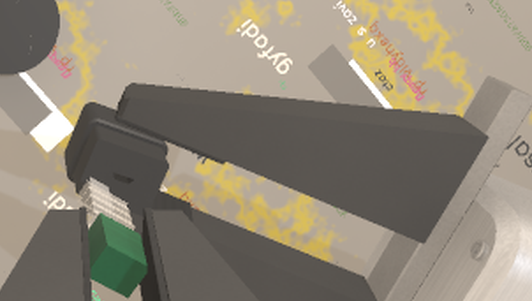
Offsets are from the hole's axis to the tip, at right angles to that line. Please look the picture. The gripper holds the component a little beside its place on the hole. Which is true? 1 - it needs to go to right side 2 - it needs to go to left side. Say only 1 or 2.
1

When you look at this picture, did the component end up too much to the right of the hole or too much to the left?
left

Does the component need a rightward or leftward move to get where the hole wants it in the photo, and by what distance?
Rightward, 5.7 mm

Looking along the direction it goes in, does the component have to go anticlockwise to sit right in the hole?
Yes

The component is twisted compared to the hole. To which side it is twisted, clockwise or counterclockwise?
Clockwise

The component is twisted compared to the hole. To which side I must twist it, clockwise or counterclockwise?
Counterclockwise

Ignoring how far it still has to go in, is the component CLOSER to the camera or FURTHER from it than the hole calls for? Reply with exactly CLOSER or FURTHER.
CLOSER

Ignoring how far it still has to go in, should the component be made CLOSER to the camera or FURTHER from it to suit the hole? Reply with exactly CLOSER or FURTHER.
FURTHER
